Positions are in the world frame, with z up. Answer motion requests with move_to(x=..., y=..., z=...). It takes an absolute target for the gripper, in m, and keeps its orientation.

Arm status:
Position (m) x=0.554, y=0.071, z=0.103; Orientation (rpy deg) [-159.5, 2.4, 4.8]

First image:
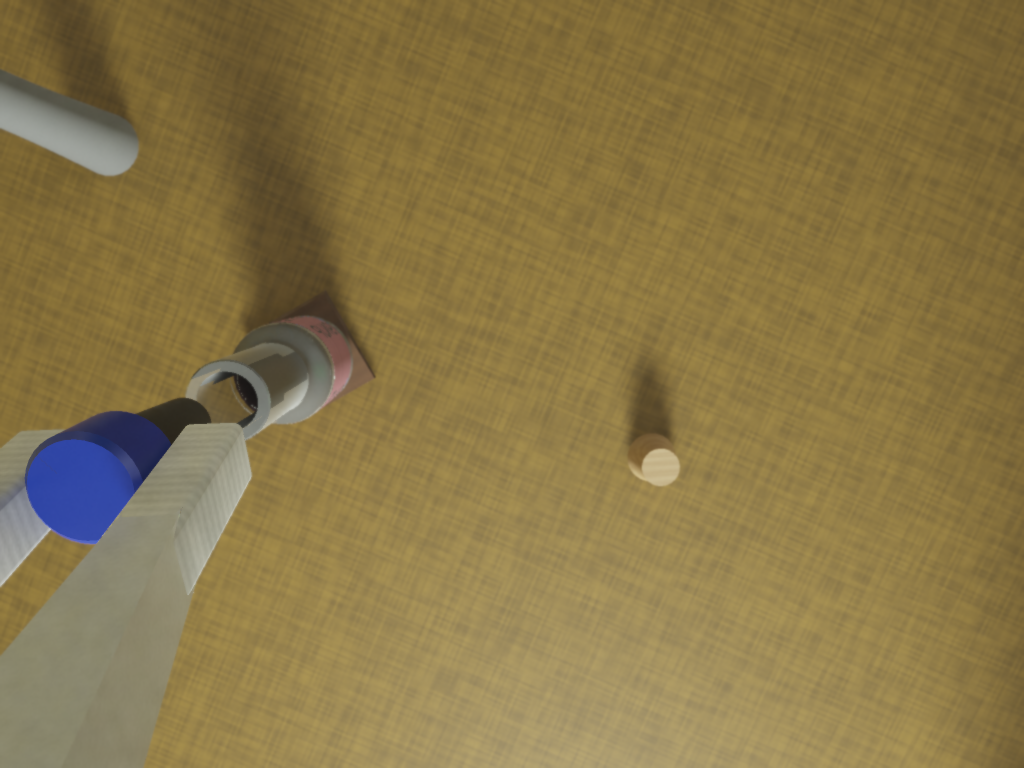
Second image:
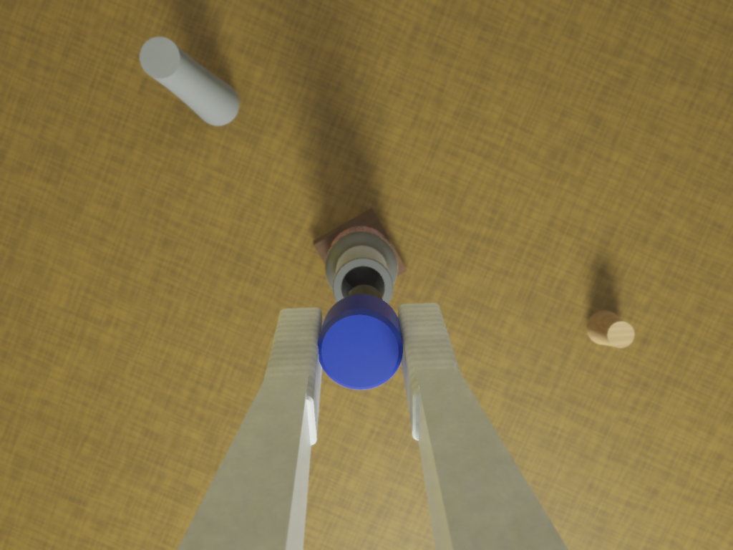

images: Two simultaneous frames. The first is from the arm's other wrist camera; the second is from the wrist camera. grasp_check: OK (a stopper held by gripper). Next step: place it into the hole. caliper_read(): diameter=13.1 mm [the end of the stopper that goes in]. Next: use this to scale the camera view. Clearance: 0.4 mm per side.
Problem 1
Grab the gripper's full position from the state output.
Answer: x=0.554, y=0.071, z=0.103
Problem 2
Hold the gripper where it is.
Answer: move_to(x=0.554, y=0.071, z=0.103)
